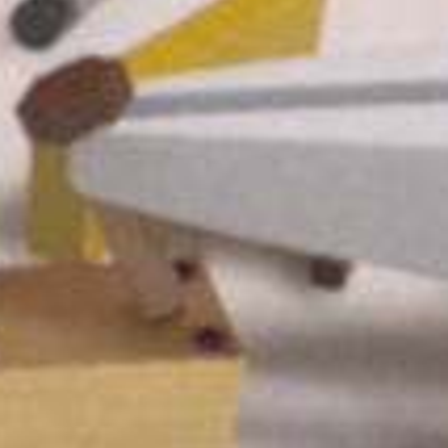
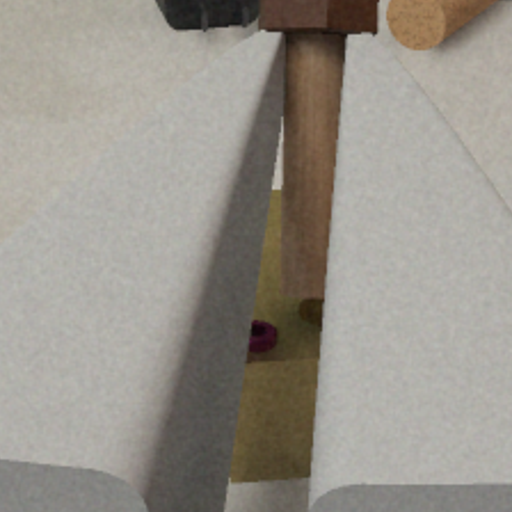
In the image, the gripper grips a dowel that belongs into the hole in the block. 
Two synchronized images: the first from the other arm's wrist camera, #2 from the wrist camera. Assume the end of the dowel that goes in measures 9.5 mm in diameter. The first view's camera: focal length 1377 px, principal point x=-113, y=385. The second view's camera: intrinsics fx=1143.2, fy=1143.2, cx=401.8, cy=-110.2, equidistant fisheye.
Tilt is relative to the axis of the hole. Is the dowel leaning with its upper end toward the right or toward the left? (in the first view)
Its upper end is leaning toward the left.

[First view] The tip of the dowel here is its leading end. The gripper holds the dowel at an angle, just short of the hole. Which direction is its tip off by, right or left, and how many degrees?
Right, 25 degrees

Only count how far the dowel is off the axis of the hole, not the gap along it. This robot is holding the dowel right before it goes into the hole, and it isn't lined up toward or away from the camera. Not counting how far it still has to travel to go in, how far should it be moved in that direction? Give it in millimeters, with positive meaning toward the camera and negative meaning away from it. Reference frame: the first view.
-3.1 mm

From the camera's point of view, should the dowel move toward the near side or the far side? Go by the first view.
Toward the far side.

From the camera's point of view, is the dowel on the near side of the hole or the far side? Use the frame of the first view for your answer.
The near side.
